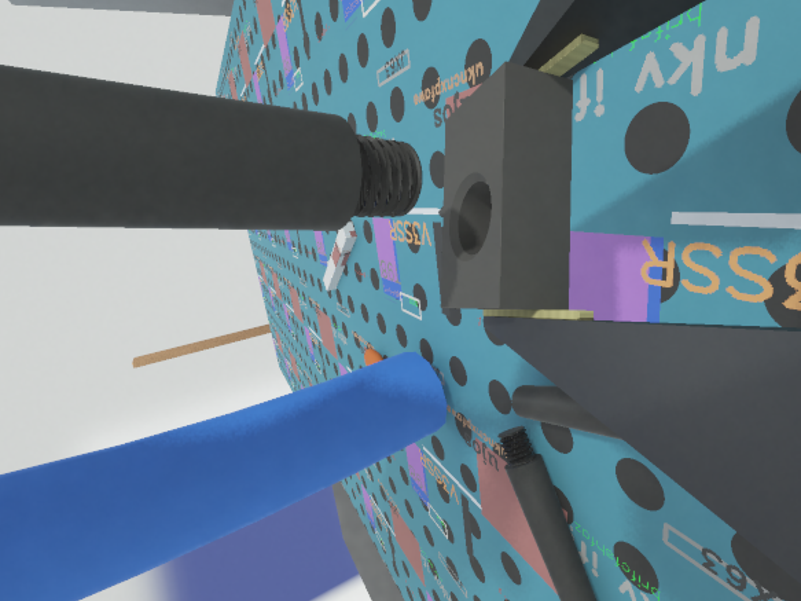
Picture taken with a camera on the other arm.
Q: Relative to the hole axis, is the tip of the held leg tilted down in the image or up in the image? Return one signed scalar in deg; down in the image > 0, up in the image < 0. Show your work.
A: Tip at (400, 180)
50 mm back along its center line: (117, 157)
If it were straight, that would be at (126, 139)
The difference has a component of 21.4 px down in the image
At about 6.78 px/mm, that's 21.4 / 6.78 = 3.2 mm
Its tail end leans asin(3.2 / 50) = 4° that way, so its tip points up in the image
Answer: -4
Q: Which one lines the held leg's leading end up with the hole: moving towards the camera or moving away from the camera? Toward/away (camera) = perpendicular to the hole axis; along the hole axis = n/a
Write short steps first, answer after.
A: Tip at (400, 180), hole at (468, 217)
Gap along the axis ≈ 18.4 mm
Pushed straight in, it lands at (475, 191)
Its miss has a component of 3.0 px towards the camera
Scale that way ≈ 1.98 px/mm
Offset = 3.0 / 1.98 = 1.5 mm
Answer: Away
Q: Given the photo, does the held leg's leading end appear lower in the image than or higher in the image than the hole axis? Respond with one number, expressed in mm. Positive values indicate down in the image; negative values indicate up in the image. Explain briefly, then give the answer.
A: Tip at (400, 180), hole at (468, 217)
Gap along the axis ≈ 18.4 mm
Pushed straight in, it lands at (475, 191)
Its miss has a component of 27.2 px up in the image
Scale that way ≈ 4.39 px/mm
Offset = 27.2 / 4.39 = 6.2 mm
Answer: -6.2
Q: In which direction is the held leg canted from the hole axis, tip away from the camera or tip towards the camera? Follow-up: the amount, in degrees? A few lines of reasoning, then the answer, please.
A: If it were straight, the held leg would be seen about 72° from end-on
It's seen about 52° from end-on
Its tail end leans 72 - 52 = 20° towards the camera, so its tip points away from the camera
Answer: Away, 20 deg
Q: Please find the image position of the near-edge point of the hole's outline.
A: (486, 221)
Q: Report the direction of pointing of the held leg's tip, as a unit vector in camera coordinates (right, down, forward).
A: [0.76, -0.12, 0.63]
